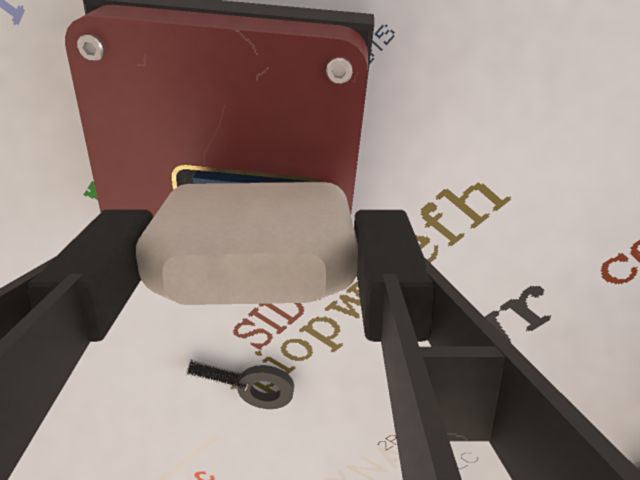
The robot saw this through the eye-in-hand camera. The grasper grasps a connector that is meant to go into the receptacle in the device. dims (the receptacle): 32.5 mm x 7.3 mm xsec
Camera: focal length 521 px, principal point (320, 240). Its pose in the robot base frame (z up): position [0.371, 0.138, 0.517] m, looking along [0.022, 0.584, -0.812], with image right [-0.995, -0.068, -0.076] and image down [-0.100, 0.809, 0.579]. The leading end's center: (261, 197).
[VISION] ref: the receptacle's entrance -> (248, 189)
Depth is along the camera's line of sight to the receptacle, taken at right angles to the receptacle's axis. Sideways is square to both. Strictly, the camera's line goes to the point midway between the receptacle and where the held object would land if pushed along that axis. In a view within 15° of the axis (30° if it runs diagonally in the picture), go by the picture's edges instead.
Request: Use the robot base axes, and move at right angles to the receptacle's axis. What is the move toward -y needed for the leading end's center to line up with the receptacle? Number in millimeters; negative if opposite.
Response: -0.2

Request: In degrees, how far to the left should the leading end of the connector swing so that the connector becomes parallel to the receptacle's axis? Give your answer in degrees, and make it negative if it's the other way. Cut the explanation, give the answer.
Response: -2

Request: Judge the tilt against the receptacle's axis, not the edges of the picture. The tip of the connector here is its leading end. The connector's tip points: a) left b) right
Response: a

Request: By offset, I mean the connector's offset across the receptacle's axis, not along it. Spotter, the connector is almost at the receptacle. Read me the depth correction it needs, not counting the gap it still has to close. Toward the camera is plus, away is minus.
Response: -1.2 mm

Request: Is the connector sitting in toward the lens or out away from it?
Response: in

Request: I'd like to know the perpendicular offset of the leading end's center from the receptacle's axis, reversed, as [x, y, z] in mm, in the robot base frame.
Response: [3.4, 0.2, 0.0]

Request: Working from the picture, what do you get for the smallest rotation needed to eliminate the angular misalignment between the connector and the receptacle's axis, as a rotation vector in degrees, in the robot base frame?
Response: [-12, 6, 0]

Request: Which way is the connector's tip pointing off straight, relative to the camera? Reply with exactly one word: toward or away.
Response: away

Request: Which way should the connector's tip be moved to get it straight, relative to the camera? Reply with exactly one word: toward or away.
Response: toward

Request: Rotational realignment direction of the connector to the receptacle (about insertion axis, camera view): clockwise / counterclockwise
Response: clockwise

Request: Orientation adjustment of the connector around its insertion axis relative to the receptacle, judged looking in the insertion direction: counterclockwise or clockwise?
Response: clockwise

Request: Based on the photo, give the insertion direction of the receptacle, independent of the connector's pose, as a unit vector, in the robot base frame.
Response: [0.00, 0.00, -1.00]

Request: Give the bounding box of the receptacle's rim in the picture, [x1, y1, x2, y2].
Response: [176, 169, 321, 208]

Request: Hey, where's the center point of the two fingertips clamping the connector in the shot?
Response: (255, 232)

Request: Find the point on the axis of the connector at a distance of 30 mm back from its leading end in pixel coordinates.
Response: (249, 257)

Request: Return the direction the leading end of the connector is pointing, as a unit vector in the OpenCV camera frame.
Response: [-0.04, -0.41, 0.91]

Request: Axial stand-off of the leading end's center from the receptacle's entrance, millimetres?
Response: 3.1 mm

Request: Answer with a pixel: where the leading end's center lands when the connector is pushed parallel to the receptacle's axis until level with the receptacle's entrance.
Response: (263, 189)

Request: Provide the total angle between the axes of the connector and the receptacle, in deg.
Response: 13°
